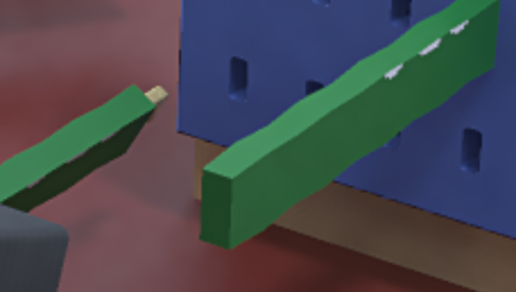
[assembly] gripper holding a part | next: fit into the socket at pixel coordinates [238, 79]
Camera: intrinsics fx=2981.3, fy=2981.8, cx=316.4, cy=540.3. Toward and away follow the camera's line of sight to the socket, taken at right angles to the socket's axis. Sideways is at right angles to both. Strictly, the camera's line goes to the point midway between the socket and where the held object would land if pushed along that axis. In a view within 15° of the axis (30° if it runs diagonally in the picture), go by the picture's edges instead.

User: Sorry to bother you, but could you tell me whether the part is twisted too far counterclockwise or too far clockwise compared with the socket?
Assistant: Clockwise
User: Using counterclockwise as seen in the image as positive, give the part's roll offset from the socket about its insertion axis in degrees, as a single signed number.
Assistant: -30
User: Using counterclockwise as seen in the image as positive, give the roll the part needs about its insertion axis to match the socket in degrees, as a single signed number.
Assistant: 30
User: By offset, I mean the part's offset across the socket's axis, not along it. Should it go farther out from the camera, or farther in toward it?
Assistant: Farther in toward the camera, 7.4 mm.
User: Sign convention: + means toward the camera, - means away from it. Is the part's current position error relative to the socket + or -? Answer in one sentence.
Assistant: The error is -.
